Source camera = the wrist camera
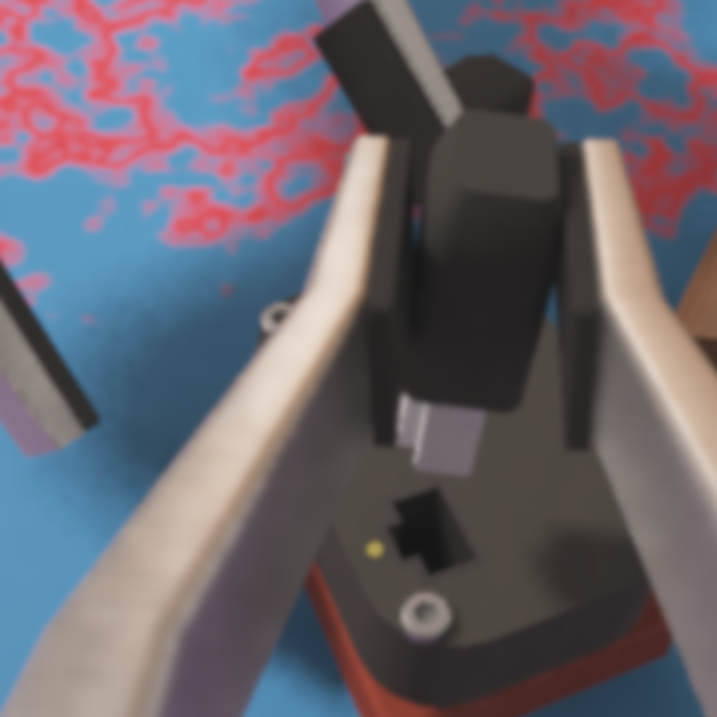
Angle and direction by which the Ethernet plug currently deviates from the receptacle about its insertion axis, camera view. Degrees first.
28° clockwise
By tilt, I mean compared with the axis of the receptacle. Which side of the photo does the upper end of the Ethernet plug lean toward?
The right.
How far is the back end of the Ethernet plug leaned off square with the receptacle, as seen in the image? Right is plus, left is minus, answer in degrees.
2°
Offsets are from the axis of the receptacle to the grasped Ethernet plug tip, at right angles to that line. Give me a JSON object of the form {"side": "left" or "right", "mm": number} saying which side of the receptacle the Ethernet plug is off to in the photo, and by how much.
{"side": "left", "mm": 0.8}
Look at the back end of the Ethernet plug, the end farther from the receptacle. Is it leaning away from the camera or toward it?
Away
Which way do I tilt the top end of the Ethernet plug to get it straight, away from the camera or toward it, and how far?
Toward the camera, 2 degrees
